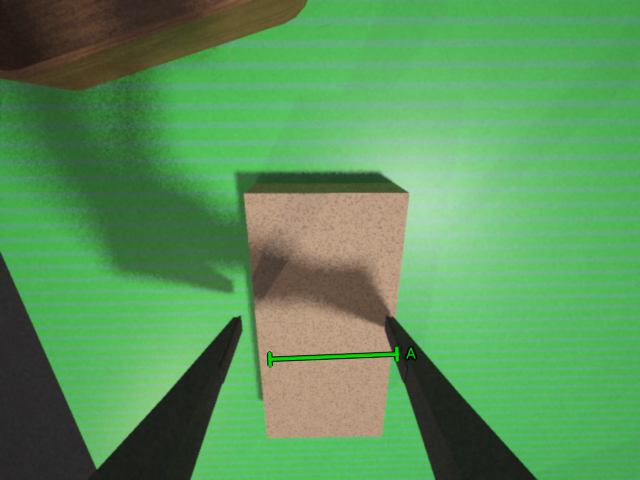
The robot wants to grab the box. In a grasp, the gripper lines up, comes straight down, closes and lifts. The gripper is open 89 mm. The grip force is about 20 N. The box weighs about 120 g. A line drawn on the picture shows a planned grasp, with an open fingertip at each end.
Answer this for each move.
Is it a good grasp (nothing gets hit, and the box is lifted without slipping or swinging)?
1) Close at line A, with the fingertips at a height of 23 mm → No.
